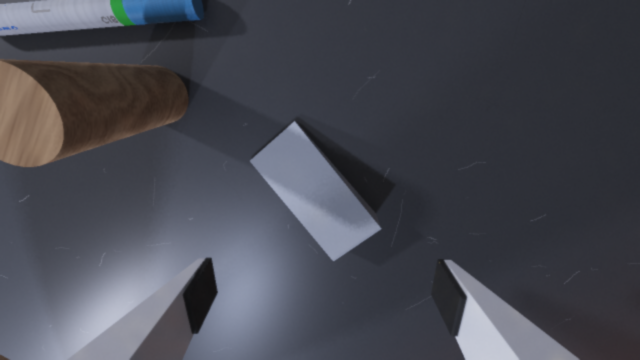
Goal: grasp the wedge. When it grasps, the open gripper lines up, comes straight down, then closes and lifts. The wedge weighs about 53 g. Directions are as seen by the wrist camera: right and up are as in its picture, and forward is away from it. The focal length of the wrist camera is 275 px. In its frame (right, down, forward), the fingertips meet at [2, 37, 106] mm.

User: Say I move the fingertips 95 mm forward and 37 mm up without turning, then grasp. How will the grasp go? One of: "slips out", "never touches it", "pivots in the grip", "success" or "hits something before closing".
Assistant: slips out

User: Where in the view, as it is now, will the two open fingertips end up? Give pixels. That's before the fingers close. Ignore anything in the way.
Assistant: [264, 180] and [379, 180]
